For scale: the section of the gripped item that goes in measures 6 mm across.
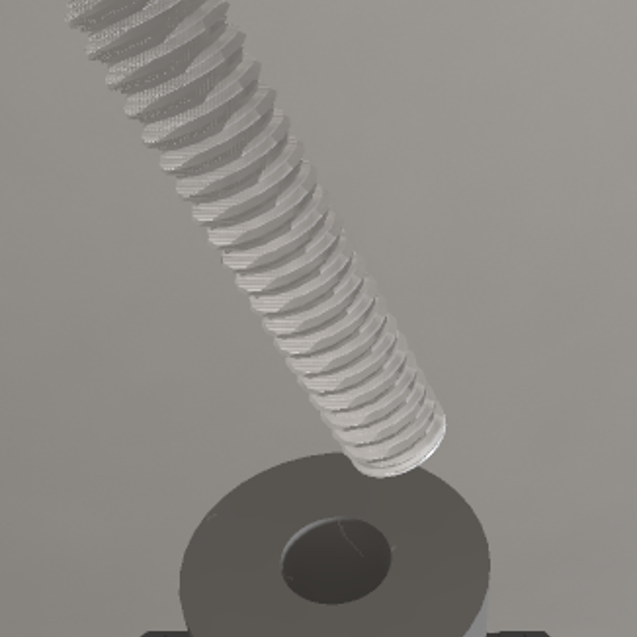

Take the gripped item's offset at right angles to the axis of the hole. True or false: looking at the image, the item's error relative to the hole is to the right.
True
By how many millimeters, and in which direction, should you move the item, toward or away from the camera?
2.0 mm toward the camera
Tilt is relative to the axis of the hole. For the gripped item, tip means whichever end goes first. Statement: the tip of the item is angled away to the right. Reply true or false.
true
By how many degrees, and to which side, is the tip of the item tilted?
22° to the right
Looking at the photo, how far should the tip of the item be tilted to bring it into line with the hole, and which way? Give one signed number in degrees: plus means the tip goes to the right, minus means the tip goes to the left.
-22°
